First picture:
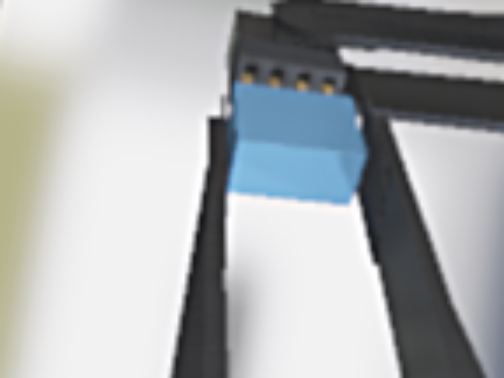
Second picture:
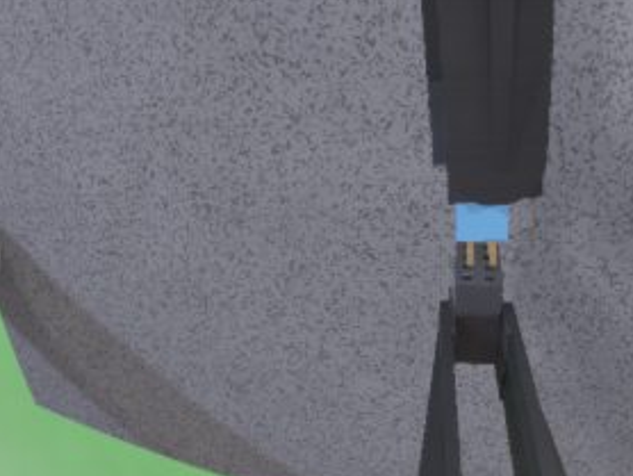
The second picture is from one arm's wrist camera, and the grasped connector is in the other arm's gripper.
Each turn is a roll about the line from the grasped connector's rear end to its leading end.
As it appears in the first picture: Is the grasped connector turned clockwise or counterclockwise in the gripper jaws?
Clockwise
